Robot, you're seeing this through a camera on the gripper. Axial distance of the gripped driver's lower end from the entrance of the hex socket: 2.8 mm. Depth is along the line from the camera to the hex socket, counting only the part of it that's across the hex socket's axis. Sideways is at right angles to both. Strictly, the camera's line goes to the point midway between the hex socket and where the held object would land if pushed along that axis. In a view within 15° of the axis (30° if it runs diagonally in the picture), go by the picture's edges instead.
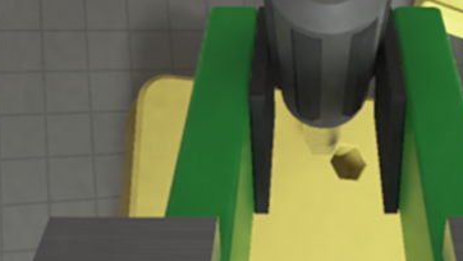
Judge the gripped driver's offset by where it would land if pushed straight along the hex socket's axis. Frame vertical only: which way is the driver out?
Toward the top

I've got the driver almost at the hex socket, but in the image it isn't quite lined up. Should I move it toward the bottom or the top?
bottom

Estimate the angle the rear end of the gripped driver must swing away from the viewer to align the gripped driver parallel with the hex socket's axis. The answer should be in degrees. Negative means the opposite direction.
18

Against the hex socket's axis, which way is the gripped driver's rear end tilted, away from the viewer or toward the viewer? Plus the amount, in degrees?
18° toward

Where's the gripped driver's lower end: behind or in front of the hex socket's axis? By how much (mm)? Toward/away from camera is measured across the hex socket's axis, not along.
5 mm in front

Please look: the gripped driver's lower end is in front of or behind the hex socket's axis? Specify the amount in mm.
5 mm in front

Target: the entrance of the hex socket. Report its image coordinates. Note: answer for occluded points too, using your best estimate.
(348, 162)

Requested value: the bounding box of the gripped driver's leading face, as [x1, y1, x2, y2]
[307, 126, 337, 153]

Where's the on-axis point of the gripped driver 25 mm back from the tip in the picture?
(323, 110)

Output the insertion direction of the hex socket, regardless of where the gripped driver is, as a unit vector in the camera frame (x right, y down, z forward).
[-0.35, 0.29, 0.89]

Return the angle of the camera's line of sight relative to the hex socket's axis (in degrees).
26

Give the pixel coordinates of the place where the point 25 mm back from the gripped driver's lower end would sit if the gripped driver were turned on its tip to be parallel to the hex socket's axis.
(364, 113)

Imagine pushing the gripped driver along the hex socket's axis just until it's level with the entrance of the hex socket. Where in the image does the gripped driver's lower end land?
(318, 142)
